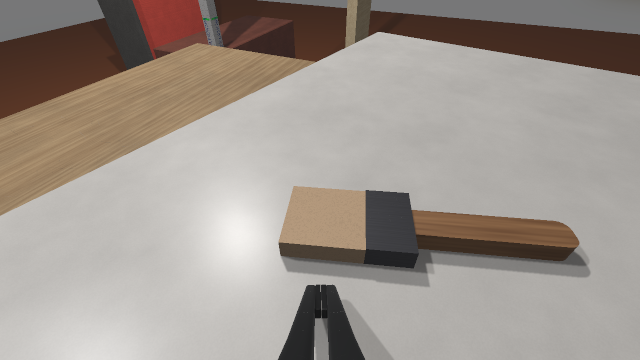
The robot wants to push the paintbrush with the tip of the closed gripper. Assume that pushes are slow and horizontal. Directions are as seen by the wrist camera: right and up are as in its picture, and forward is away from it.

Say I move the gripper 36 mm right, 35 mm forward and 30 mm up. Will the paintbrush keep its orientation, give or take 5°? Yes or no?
No

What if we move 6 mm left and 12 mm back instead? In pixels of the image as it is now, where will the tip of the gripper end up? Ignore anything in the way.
(306, 298)
